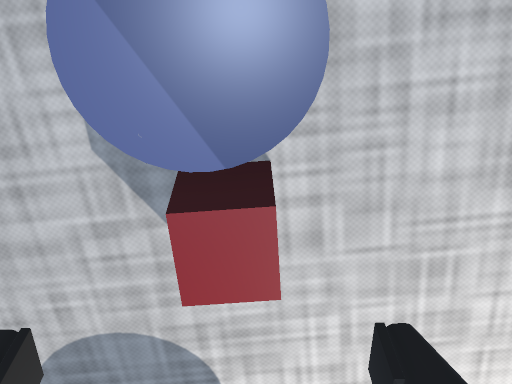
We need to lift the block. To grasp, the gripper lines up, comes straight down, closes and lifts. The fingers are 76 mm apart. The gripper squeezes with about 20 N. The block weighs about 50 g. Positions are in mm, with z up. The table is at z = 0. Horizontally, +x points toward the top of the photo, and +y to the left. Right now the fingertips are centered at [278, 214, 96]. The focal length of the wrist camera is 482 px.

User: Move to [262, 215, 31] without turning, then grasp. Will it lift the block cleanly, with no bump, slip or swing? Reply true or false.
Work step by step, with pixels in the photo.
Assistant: Open fingertips: [113, 246] and [322, 244]
Their height above the table: 31 mm
Way in: clear.
The fingers overlap it by 7 mm from their tips.
Width at the pads: 36 mm
Once gripped, the pads press on it head-on.
Weight: about 50 g
Center of mass: [228, 230], 1 mm horizontally from the middle of where it's gripped
The pads can hold that.
Answer: true

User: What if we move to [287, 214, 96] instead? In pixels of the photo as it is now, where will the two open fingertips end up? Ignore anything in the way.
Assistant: [29, 320] and [375, 314]

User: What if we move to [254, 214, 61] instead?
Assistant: [96, 321] and [336, 318]

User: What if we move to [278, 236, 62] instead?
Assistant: [7, 262] and [269, 259]

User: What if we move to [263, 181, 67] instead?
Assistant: [197, 314] and [452, 311]

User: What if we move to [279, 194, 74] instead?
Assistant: [144, 285] and [426, 281]
